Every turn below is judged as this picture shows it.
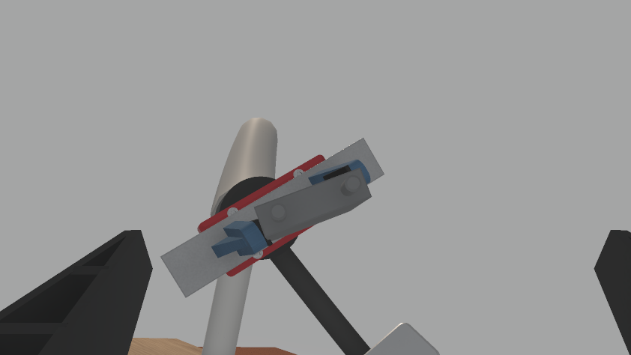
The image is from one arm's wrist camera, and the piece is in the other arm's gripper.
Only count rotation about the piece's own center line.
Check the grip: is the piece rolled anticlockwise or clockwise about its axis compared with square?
Clockwise
